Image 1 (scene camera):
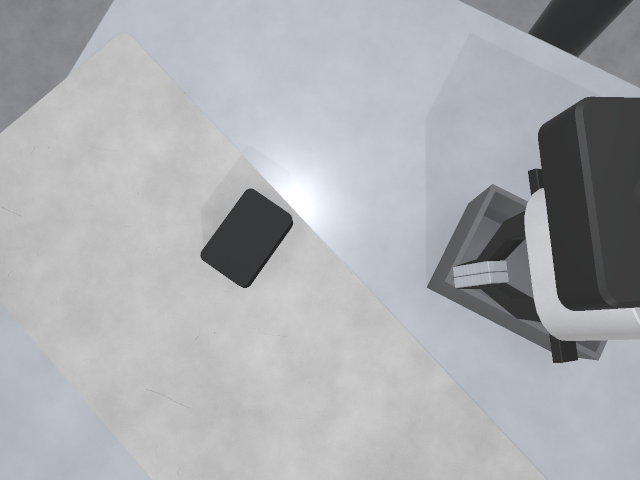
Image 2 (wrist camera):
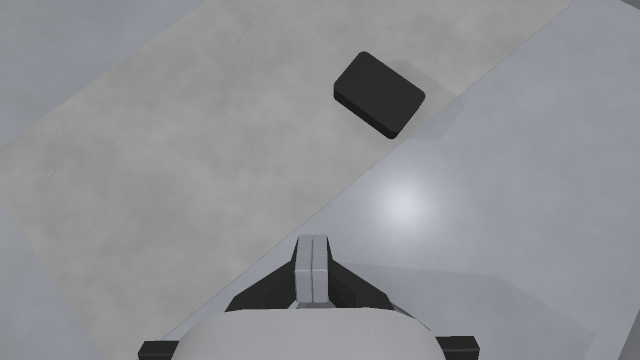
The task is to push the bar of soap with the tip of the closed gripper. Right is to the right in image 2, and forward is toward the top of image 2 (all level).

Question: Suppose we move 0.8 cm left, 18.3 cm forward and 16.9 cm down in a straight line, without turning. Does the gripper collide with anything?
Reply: No
